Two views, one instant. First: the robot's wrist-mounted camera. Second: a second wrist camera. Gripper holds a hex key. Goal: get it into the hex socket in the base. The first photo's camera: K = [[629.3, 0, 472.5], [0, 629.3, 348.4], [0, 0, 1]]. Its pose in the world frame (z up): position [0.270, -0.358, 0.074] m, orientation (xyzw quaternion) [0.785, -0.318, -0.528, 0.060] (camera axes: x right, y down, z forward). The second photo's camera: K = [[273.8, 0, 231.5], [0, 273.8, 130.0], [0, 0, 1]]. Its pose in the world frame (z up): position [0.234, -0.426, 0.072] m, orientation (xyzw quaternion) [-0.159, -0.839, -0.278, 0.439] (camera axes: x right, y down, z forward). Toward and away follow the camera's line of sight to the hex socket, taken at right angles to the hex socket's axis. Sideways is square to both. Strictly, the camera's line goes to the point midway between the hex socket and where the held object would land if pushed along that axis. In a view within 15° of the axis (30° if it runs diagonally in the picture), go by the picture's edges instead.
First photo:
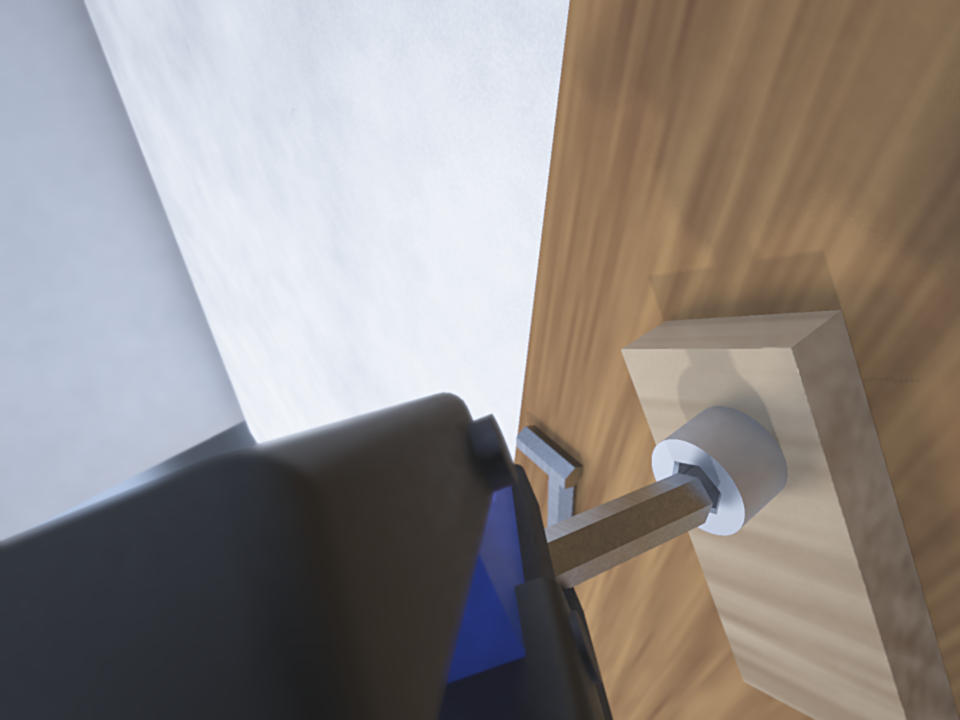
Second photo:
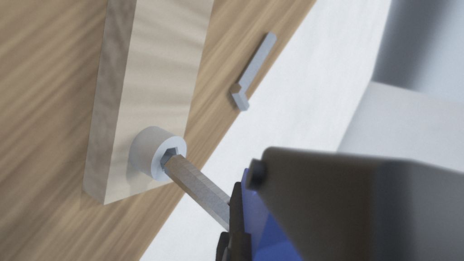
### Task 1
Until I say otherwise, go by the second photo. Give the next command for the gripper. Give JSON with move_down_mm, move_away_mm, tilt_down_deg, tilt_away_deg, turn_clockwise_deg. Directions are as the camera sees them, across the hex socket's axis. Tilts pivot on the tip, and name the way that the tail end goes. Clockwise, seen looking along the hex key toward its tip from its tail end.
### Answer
{"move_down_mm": -0.7, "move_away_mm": 1.1, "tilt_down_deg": -12, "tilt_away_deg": -7, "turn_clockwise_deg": 0}

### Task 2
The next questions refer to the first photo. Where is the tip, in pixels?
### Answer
[693, 496]

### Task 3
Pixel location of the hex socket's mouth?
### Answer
[695, 487]

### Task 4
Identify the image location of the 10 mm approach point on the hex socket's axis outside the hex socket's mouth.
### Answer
[645, 528]

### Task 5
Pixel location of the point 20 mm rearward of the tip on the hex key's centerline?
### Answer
[575, 549]

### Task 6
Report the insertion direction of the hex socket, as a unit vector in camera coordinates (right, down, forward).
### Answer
[0.79, -0.43, 0.44]

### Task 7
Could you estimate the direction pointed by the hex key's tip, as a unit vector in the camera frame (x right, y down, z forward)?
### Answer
[0.86, -0.20, 0.47]

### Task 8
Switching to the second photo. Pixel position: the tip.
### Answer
[171, 162]

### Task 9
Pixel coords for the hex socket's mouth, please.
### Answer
[169, 159]

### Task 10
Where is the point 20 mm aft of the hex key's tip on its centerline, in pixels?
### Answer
[220, 206]

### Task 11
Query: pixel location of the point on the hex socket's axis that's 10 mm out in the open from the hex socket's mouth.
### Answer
[195, 172]

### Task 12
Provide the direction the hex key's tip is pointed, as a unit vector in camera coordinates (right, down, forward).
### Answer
[-0.74, -0.54, 0.39]

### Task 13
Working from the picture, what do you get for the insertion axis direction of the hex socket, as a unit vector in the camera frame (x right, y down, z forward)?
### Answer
[-0.83, -0.33, 0.46]

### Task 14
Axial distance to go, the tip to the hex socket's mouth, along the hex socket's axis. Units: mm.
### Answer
2.0 mm

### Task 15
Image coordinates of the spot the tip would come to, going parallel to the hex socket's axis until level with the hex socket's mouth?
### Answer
[166, 159]

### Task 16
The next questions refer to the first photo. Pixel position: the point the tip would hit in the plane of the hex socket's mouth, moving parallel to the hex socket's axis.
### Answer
[702, 488]

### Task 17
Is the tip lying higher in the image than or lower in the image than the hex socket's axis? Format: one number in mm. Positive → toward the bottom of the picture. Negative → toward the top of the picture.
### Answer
0.7

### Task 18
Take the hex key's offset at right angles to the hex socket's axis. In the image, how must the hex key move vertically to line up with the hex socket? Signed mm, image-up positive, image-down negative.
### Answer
+0.7 mm

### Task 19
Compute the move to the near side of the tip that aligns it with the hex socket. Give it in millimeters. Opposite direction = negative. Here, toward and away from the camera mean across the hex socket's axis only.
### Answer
-1.1
